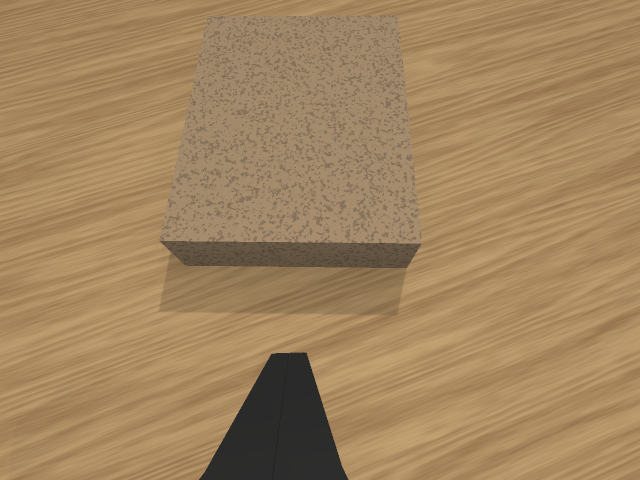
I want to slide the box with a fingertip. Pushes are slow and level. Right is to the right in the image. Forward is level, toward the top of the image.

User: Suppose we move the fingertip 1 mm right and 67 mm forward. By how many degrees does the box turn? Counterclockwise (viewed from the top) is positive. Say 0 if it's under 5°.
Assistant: 0
